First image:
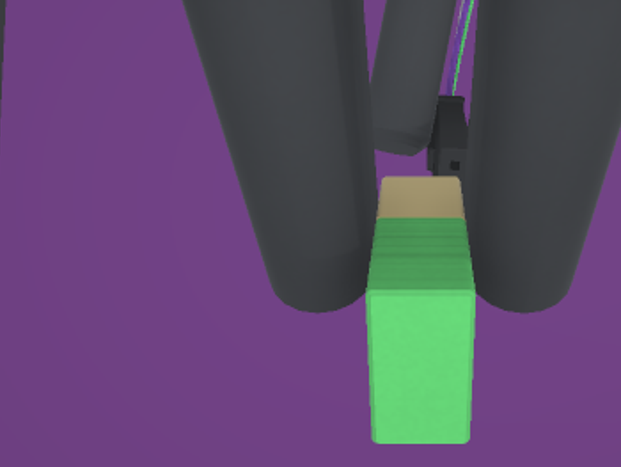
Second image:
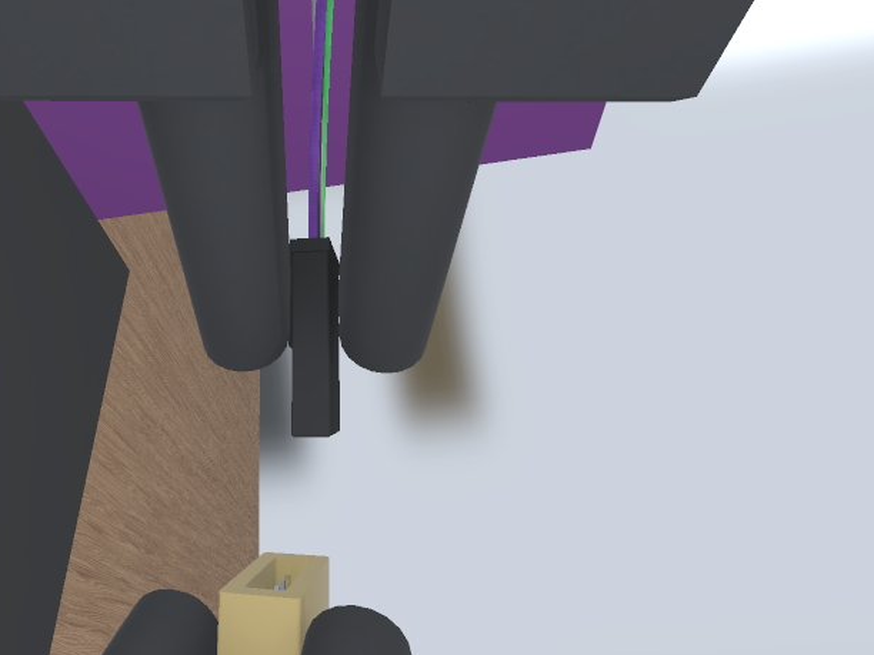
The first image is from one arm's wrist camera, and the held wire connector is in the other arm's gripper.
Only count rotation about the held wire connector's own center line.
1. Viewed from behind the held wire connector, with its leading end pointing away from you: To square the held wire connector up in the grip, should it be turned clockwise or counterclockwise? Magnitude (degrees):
counterclockwise, 8°
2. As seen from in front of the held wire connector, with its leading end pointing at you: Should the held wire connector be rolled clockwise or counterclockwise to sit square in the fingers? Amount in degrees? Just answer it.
clockwise, 8°
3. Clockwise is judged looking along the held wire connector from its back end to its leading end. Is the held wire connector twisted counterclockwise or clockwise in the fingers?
clockwise
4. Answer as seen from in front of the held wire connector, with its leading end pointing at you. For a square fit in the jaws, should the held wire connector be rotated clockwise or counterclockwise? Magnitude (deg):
clockwise, 8°
